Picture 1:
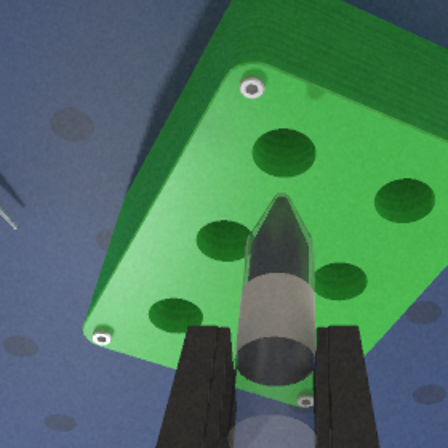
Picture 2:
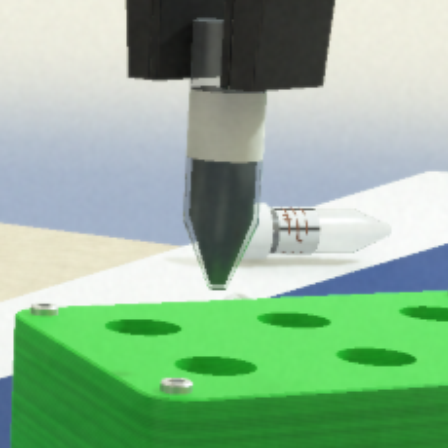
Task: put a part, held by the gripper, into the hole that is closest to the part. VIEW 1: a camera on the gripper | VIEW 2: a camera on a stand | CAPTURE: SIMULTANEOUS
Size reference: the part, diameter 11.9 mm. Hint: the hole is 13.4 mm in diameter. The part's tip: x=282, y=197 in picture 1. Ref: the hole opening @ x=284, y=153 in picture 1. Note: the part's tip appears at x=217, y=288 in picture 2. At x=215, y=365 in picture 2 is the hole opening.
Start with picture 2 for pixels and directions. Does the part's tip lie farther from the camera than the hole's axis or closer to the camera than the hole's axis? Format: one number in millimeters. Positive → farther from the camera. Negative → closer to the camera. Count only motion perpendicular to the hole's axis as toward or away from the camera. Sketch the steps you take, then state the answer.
Picture 2: tip at x=217, y=288, hole at x=215, y=365
Picture 1: tip at x=282, y=197, hole at x=284, y=153
Let g be the gap along the axis, d the offset away from picture 2's camera, and s the offset to the right in picture 2
s ≈ -0.4 mm
In picture 2 it looks 12.1 mm out along the axis: 0.97 g + 0.23 d = 12.1
In picture 1 it looks 0.0 mm across the axis (right is positive): 0.63 d - 0.78 s = 0.0
Solving: g = 12.6 mm, d = -0.5 mm
Answer: -0.5
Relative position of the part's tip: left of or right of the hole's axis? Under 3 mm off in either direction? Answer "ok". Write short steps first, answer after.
Tip at x=217, y=288, hole at x=215, y=365
Gap along the axis ≈ 12.6 mm
Pushed straight in, it lands at x=212, y=366
Its miss has a component of 2.7 px left
Scale that way ≈ 6.3 px/mm
Offset = 2.7 / 6.3 = 0.4 mm
Answer: ok
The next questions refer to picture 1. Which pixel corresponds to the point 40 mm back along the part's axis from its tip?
x=272, y=427
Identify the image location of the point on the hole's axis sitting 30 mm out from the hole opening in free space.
x=278, y=282
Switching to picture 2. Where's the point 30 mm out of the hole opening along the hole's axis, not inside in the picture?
x=225, y=178
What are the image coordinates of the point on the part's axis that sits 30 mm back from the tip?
x=227, y=97
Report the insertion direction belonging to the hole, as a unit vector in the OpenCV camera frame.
[-0.05, 0.97, 0.22]
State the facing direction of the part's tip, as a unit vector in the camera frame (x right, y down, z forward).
[-0.05, 0.97, 0.22]
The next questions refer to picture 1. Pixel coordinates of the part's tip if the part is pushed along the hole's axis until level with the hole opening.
x=284, y=150
